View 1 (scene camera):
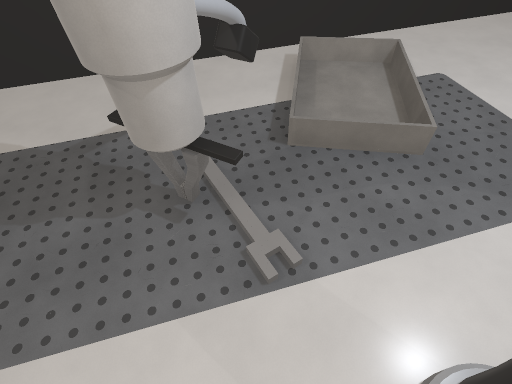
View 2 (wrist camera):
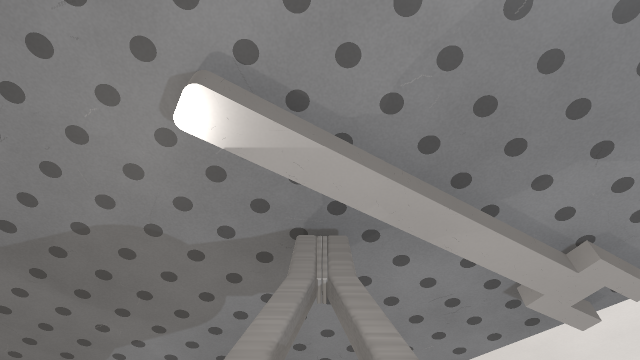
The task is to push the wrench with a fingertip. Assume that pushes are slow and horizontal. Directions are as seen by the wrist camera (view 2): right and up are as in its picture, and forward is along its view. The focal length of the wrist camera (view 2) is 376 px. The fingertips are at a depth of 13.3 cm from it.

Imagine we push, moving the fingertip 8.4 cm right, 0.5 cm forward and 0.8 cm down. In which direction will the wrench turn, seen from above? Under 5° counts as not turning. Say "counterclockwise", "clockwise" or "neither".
counterclockwise

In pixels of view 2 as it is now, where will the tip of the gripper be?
(550, 266)

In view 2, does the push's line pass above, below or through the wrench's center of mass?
Below it
